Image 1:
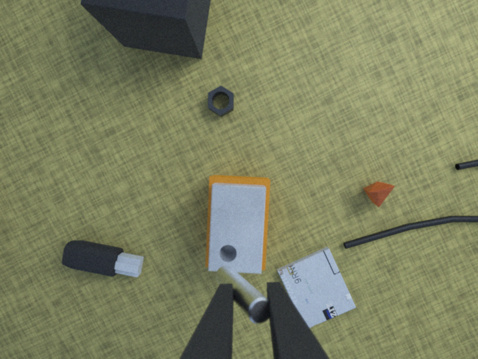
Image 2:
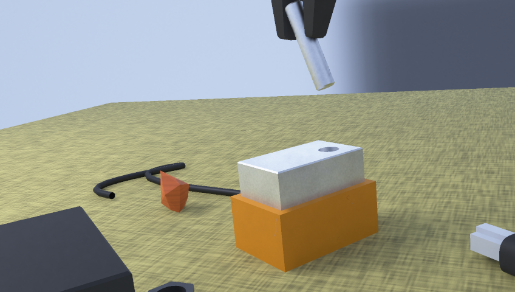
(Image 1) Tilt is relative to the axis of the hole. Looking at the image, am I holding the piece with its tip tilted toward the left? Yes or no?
Yes
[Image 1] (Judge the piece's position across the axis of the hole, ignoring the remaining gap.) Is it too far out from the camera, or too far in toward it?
Too far out from the camera, 0.9 mm.
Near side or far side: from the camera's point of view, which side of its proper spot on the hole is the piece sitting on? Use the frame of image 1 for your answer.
Far side
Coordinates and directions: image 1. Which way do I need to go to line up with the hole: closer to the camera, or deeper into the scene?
Closer to the camera.
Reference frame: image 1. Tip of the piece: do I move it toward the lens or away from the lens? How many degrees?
Toward the lens, 7°
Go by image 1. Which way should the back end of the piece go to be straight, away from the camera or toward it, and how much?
Away from the camera, 7 degrees.
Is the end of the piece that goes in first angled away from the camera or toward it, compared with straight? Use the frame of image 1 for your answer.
away
